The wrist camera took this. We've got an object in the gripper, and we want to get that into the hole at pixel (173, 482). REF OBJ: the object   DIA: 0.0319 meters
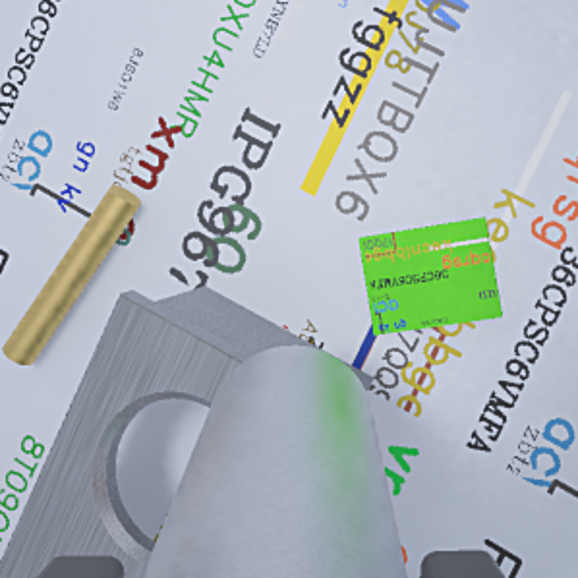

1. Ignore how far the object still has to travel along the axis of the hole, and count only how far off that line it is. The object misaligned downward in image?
No

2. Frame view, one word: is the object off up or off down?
up

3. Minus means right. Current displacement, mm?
-30.3 mm

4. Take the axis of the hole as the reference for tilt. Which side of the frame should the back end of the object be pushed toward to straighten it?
Left
